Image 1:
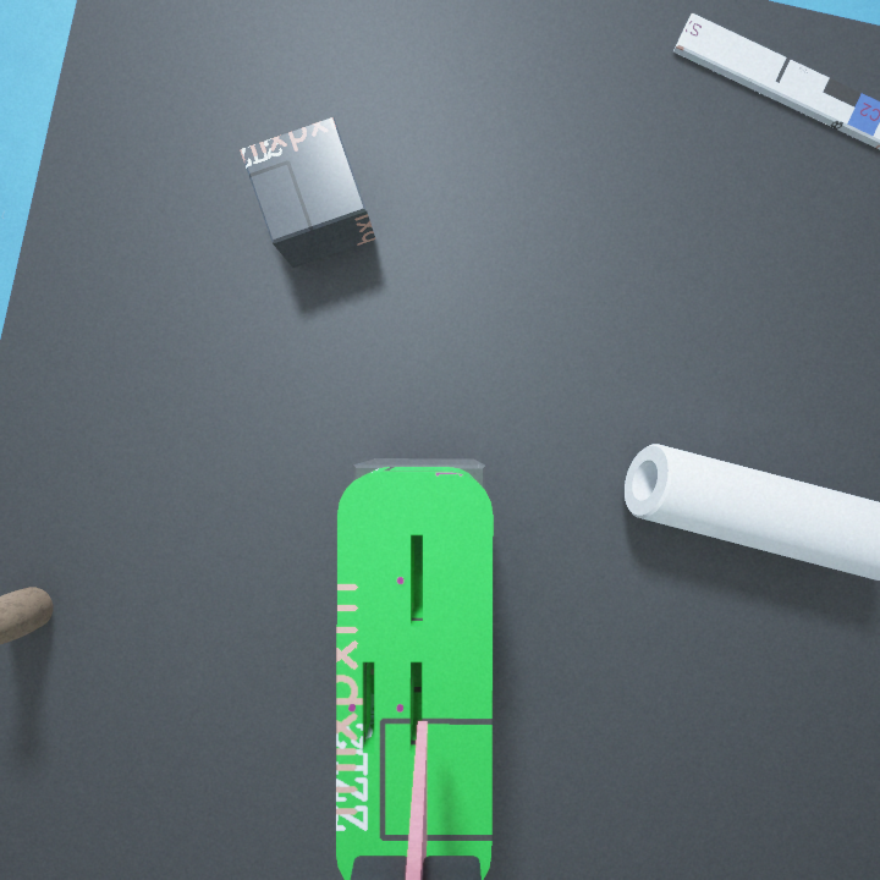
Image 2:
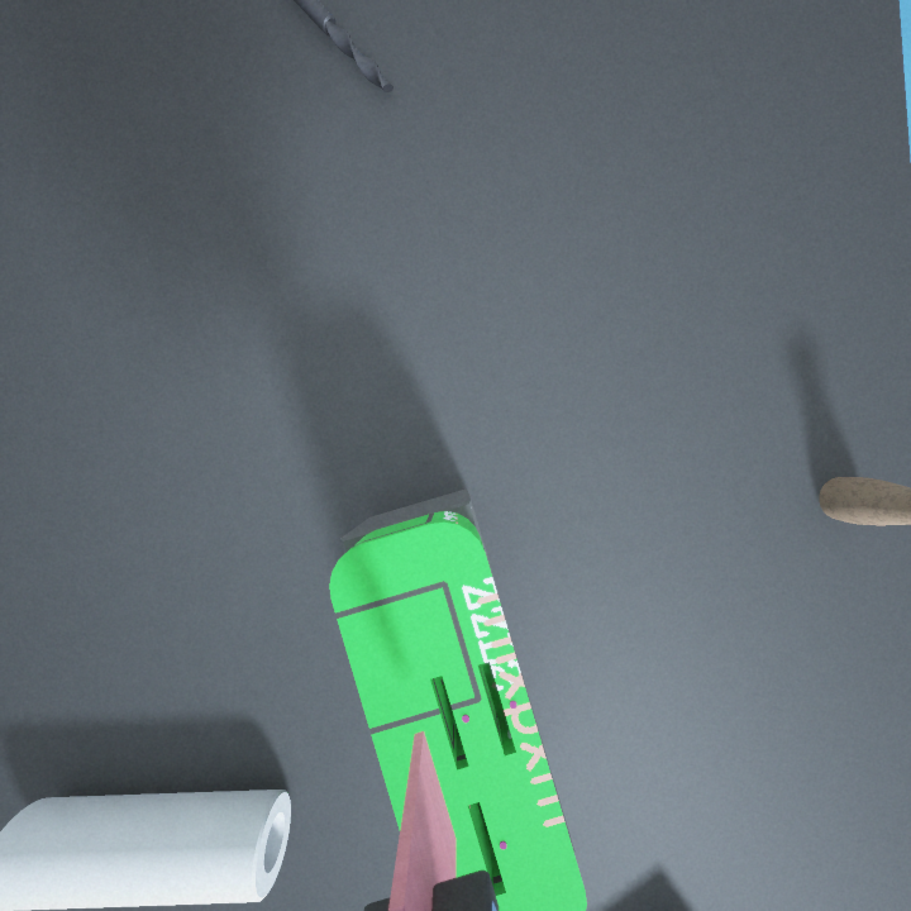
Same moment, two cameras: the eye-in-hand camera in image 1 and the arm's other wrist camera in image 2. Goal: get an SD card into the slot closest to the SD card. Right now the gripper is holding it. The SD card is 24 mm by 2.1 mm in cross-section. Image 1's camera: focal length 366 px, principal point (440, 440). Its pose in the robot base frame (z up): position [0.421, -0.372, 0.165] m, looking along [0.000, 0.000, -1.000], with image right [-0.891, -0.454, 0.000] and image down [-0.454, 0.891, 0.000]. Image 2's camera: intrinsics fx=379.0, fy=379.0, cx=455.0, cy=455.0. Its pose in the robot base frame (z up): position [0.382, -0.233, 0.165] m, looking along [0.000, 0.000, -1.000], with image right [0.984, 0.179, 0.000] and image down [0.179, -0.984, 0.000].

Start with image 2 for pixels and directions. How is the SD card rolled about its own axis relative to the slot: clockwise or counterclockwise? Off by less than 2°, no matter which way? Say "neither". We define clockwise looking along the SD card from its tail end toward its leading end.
neither

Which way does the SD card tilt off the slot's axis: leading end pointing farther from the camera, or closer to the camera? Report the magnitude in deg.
0°
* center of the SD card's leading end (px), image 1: (422, 774)
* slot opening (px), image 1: (416, 707)
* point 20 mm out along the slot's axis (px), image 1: (410, 773)
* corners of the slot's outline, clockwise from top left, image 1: (410, 661), (422, 661), (422, 753), (410, 753)
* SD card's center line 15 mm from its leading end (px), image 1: (418, 849)
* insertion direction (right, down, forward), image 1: [0.00, 0.00, 1.00]
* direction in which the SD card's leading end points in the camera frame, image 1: [0.00, 0.00, 1.00]
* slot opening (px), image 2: (449, 722)
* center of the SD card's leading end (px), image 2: (435, 785)
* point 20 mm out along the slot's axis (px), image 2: (448, 789)
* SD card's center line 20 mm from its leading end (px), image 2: (428, 891)
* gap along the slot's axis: 19 mm
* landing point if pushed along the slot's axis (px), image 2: (439, 722)
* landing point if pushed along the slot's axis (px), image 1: (426, 710)
